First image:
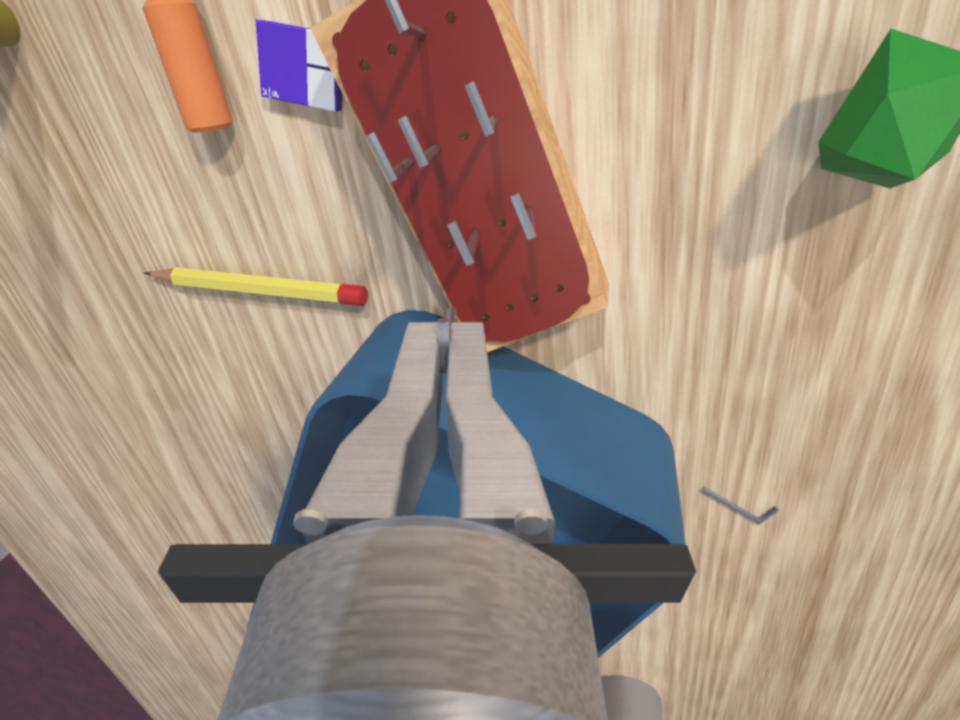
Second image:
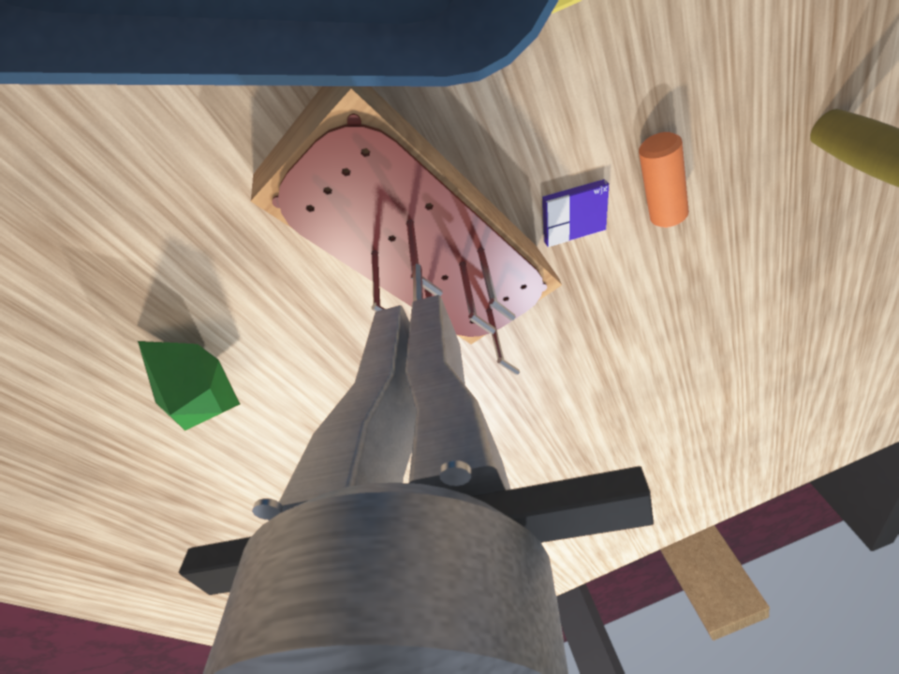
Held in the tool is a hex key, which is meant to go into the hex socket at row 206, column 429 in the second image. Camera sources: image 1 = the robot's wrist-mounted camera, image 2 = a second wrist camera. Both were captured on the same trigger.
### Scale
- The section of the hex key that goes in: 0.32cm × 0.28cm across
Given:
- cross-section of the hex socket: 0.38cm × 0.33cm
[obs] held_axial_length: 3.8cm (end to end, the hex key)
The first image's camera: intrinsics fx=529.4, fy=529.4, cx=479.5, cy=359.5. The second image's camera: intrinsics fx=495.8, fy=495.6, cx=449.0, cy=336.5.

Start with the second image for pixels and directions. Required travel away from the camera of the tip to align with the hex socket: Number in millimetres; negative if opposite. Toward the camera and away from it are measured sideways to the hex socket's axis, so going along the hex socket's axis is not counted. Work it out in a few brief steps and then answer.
The second image: tip at (417, 266), hex socket at (429, 206)
The first image: tip at (451, 311), hex socket at (450, 244)
Let g be the gap along the axis, d the offset away from the second image's camera, and s the offset to the right in the second image
s ≈ -7.3 mm
In the second image it looks 18.5 mm out along the axis: 0.57 g + 0.82 d + 0.03 s = 18.5
In the first image it looks 19.3 mm out along the axis: 0.29 g - 0.94 d + 0.16 s = 19.3
Solving: g = 44.4 mm, d = -8.1 mm
=> 8.1
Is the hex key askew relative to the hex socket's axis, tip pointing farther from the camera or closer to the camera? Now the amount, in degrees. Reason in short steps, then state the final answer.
If it were straight, the hex key would be seen about 41° from end-on
It's seen about 42° from end-on
Its tail end leans 42 - 41 = 1° farther from the camera, so its tip points closer to the camera
=> Closer, 1 deg
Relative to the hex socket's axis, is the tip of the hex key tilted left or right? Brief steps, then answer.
Tip at (417, 266)
10 mm back along its center line: (417, 288)
If it were straight, that would be at (419, 287)
The difference has a component of 1.9 px left
At about 3.14 px/mm, that's 1.9 / 3.14 = 0.6 mm
Its tail end leans asin(0.6 / 10) = 3° that way, so its tip points right
=> Right
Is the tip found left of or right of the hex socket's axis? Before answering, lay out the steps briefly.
Tip at (417, 266), hex socket at (429, 206)
Gap along the axis ≈ 44.2 mm
Pushed straight in, it lands at (408, 191)
Its miss has a component of 18.5 px left
Scale that way ≈ 2.53 px/mm
Offset = 18.5 / 2.53 = 7.3 mm
=> Left
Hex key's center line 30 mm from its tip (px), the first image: (446, 353)
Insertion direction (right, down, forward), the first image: [0.06, -0.47, 0.88]
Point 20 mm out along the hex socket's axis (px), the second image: (434, 237)
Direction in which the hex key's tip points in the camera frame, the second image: [-0.06, -0.77, 0.64]
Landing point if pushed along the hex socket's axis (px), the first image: (463, 268)
